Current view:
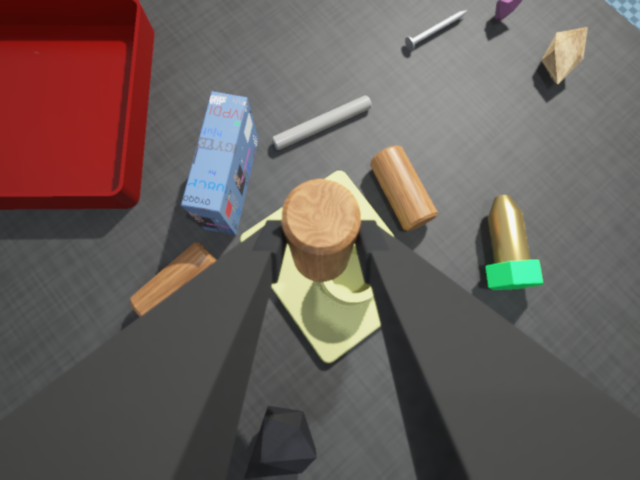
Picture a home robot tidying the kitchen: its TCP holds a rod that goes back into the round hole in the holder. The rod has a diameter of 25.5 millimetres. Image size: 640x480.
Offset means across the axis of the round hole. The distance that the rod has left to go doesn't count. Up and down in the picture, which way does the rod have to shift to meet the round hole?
Up
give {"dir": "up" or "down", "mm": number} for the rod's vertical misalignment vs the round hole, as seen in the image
{"dir": "down", "mm": 5.5}
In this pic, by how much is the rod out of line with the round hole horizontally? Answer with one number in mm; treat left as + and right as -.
+21.6 mm
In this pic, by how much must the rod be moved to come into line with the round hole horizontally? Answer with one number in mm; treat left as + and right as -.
-21.6 mm
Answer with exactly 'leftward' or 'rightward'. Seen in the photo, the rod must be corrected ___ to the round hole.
rightward
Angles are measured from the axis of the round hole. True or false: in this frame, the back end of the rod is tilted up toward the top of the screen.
True
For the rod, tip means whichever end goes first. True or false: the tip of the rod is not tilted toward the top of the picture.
True
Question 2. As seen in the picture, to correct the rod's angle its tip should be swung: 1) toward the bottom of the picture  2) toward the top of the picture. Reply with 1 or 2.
2
